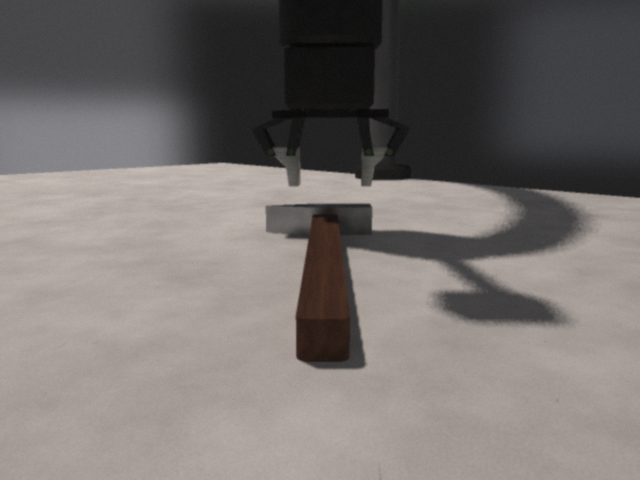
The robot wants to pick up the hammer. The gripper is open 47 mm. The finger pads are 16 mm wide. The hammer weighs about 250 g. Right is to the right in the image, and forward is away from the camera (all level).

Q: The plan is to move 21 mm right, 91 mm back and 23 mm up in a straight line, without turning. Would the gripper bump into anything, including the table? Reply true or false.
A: false
